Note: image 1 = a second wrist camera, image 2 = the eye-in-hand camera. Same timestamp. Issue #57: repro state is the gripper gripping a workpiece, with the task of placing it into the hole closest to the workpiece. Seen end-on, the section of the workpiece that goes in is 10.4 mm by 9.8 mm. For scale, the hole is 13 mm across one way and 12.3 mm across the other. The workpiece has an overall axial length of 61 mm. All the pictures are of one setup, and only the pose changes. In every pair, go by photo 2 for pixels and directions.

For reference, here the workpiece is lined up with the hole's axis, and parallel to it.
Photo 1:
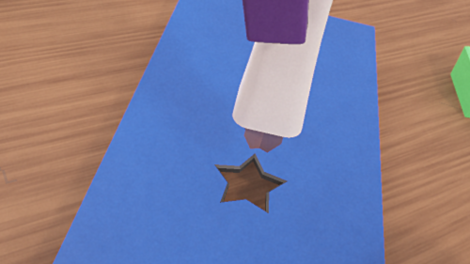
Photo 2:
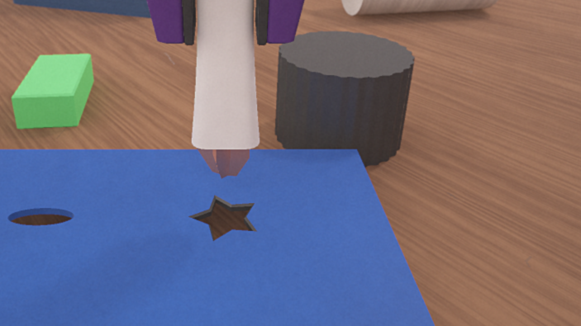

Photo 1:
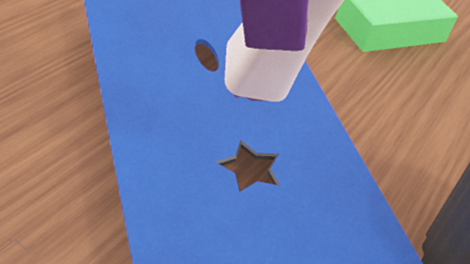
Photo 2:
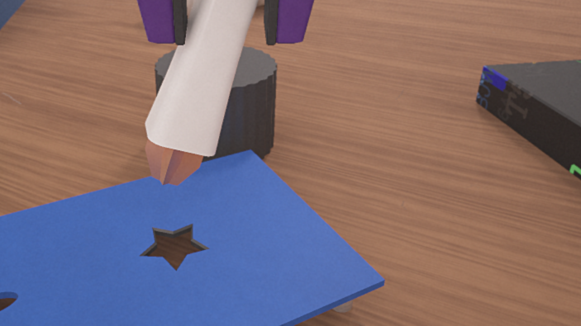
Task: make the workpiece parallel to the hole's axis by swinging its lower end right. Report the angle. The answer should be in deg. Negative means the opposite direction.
20

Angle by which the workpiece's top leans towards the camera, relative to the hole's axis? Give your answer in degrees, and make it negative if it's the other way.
-8

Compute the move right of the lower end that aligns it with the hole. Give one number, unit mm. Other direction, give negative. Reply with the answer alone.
1
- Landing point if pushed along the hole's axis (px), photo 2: (170, 262)
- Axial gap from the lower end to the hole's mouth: 20 mm

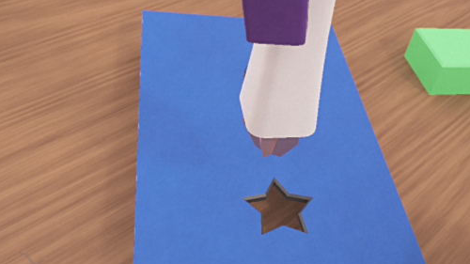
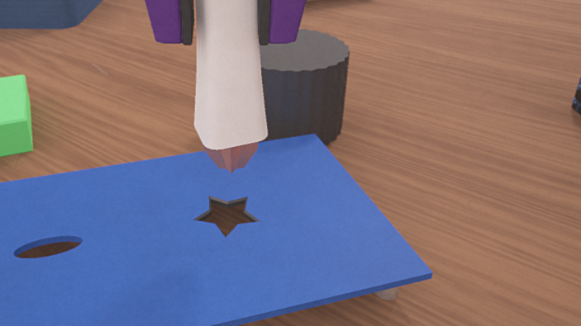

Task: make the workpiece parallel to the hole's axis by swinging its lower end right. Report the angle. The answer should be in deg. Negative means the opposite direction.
-1

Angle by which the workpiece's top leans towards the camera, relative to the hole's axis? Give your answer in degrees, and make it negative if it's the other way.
3

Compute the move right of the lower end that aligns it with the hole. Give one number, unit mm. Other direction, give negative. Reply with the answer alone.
-1
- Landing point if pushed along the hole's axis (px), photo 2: (231, 228)
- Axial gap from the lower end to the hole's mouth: 16 mm

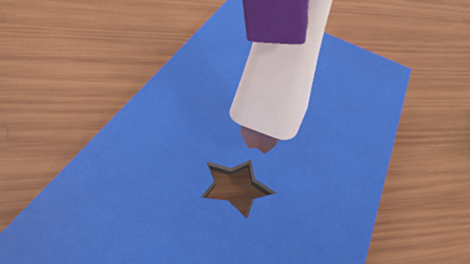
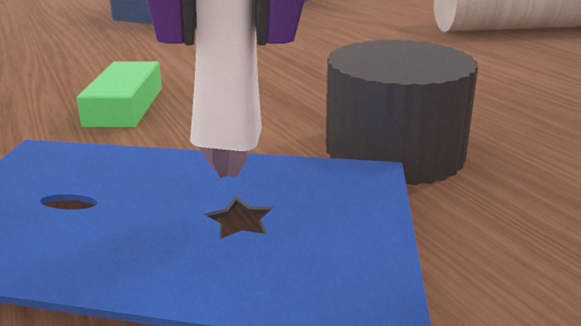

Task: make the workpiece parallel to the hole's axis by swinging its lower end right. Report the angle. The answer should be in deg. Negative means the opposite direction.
3

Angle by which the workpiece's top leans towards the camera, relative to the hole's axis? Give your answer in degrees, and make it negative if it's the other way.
3

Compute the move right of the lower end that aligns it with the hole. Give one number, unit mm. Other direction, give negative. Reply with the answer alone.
2
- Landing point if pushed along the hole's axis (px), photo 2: (229, 212)
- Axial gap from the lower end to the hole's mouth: 9 mm
